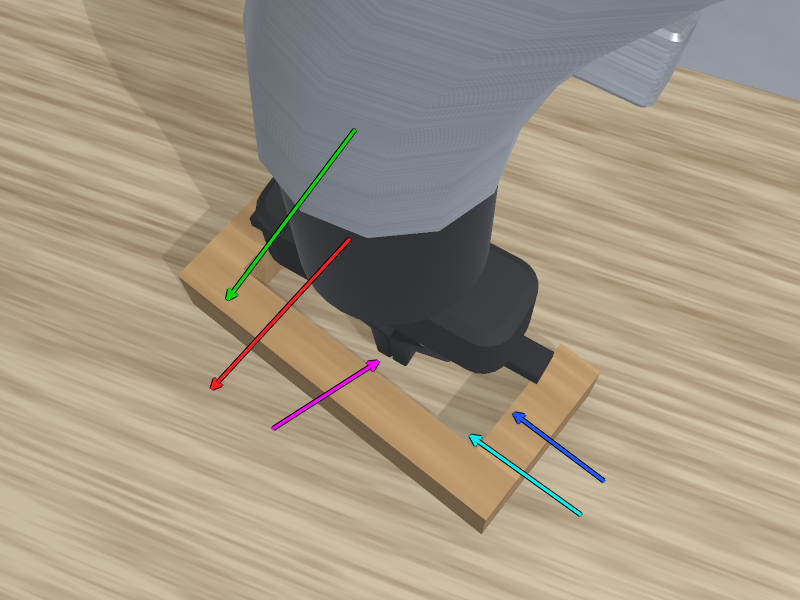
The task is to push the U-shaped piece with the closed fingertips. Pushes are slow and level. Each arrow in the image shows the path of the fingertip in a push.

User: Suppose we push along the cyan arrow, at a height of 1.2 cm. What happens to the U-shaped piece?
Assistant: It slides along with almost no turn.
